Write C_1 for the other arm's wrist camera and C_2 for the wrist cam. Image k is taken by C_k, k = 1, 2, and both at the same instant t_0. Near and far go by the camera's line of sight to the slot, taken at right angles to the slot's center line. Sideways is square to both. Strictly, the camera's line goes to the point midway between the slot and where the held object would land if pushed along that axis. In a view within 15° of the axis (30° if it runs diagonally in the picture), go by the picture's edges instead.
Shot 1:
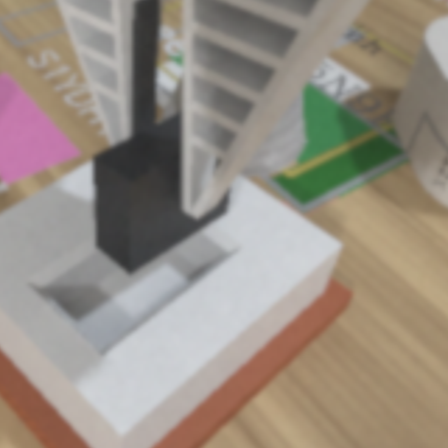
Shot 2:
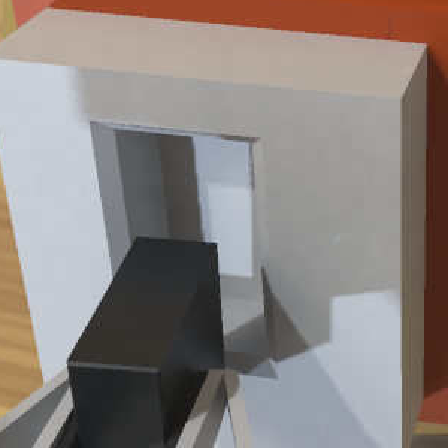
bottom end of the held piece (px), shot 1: [163, 230]
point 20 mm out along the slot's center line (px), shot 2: [110, 372]
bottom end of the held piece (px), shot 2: [184, 319]

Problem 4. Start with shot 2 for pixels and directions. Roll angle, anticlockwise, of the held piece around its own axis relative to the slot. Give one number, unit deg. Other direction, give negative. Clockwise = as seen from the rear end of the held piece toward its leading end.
-2.1
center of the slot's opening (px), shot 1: [137, 263]
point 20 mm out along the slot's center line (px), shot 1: [144, 182]
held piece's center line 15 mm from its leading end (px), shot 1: [166, 164]
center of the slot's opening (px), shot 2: [188, 257]
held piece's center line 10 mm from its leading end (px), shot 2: [157, 380]

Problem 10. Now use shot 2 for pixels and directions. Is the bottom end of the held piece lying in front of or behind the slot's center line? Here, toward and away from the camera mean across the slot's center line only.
behind

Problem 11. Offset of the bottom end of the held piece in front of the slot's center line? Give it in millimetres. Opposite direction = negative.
-5.4
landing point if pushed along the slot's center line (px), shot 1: [161, 243]
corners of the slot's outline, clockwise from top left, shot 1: [40, 281], [166, 197], [229, 245], [103, 342]
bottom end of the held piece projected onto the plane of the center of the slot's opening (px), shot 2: [196, 300]

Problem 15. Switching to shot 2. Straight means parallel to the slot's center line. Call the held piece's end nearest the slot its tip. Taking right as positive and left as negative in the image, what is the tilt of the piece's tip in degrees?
-5.7°

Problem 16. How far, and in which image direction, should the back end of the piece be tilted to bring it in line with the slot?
5.7° to the left

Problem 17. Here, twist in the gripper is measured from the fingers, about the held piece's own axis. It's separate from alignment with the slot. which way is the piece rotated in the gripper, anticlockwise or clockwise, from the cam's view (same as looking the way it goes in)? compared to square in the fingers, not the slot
clockwise

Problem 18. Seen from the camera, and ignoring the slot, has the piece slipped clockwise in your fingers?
Yes

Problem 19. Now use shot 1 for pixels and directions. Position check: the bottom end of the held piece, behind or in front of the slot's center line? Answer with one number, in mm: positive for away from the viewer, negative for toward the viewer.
+5.2

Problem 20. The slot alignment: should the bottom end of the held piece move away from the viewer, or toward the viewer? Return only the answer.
toward
